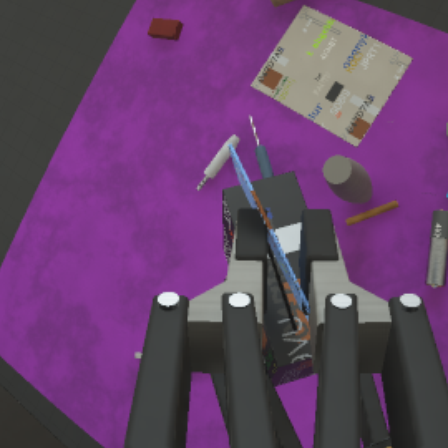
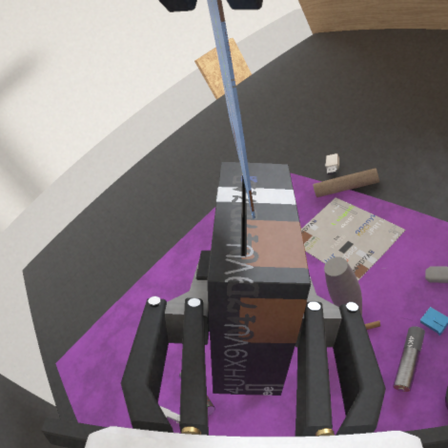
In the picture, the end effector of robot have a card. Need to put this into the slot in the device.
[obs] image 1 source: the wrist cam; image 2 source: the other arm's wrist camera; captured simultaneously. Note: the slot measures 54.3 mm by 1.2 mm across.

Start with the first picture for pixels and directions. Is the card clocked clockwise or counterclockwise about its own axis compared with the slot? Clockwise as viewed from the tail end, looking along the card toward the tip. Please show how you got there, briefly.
Across its tip, its midline runs from [240, 181] to [299, 304]
Matched to the slot, that would run from [250, 178] to [289, 308]
So it's rolled about 9° counterclockwise
Answer: Counterclockwise
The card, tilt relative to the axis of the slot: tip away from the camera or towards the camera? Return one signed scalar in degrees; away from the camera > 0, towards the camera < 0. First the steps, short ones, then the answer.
If it were straight, the card would be seen about 20° from end-on
It's seen about 1° from end-on
Its tail end leans 20 - 1 = 19° towards the camera, so its tip points away from the camera
Answer: 19
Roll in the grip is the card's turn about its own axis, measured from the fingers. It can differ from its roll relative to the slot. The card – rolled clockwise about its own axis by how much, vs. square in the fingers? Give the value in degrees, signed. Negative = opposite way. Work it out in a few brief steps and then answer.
Across its tip, its midline runs from [240, 181] to [299, 304]
Square in the fingers, that would run from [270, 175] to [269, 310]
So it's rolled about 26° counterclockwise
Answer: -26
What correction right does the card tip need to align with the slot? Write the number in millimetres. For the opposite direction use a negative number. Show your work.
Tip at [270, 243], slot at [275, 267]
Gap along the axis ≈ 18.1 mm
Pushed straight in, it lands at [267, 258]
Its miss has a component of 9.5 px left
Scale that way ≈ 2.49 px/mm
Offset = 9.5 / 2.49 = 3.8 mm
Answer: 3.8
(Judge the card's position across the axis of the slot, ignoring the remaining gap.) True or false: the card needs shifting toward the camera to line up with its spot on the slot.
True
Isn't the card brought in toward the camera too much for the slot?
No
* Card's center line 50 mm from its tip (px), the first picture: [273, 243]
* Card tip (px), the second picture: [240, 160]
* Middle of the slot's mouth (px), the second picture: [244, 208]
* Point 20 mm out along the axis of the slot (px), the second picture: [246, 162]
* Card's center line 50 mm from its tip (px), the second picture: [219, 38]
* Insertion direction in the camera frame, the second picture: [-0.01, 0.74, 0.67]
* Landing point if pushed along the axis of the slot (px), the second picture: [239, 201]
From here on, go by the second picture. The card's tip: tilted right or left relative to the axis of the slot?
Right
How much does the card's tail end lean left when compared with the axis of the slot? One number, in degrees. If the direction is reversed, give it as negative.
8
